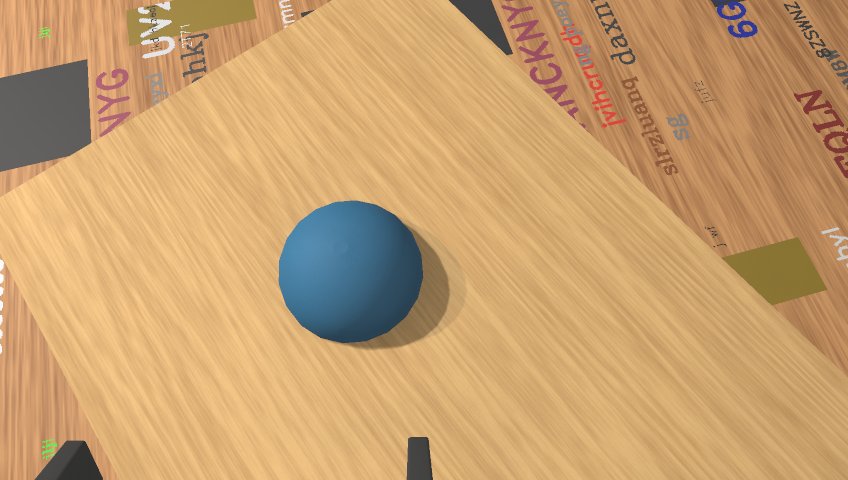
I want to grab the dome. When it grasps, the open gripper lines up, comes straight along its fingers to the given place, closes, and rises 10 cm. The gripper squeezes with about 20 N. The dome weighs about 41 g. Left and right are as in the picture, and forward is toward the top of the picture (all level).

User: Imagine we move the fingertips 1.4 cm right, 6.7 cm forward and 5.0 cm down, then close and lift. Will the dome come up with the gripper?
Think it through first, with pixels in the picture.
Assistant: Open fingertips: [240, 278] and [450, 275]
Their height above the table: 2.3 cm
Way in: clear.
The fingers overlap it by 1.0 cm from their tips.
They meet a corner or a slope.
That's too steep for friction to hold.
Answer: No
